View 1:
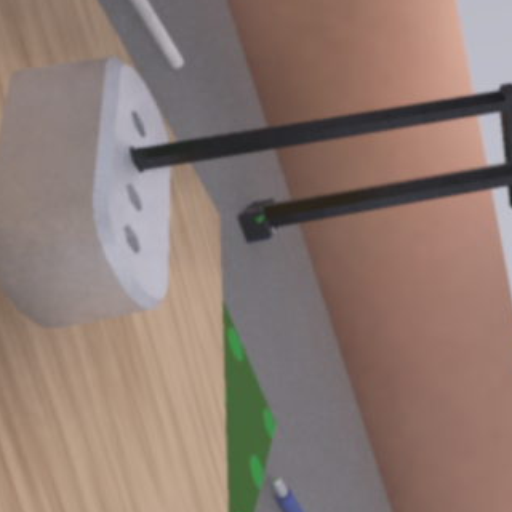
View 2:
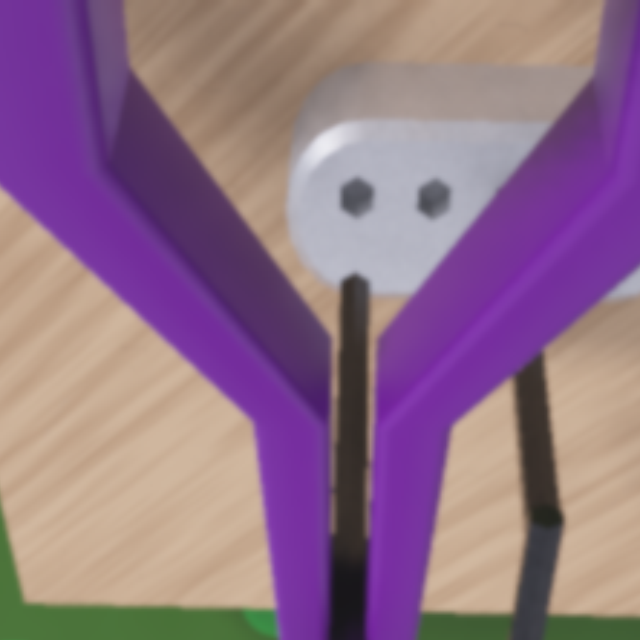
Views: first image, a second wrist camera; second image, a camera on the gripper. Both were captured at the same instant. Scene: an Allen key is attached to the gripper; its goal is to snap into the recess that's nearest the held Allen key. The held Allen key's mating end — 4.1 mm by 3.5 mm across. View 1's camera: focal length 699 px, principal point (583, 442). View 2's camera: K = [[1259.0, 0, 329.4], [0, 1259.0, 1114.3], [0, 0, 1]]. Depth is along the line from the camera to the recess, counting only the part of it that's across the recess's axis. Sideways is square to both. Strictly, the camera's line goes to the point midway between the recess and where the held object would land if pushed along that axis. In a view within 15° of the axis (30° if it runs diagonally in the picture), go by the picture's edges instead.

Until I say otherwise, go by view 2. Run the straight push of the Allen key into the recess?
Yes. It's lined up and straight, so push it straight in.
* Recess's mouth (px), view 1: (132, 239)
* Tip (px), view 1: (266, 216)
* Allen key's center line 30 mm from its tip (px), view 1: (448, 184)
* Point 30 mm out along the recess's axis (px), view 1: (323, 205)
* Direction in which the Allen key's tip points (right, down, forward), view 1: [-0.96, 0.23, -0.14]
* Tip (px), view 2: (355, 288)
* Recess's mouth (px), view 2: (357, 197)
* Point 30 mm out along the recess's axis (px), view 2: (354, 331)
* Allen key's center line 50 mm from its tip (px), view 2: (349, 566)
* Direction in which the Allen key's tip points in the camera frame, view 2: [0.02, -0.87, 0.49]
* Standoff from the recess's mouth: 21 mm
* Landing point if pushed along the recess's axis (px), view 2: (357, 199)
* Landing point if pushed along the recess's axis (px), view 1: (132, 240)
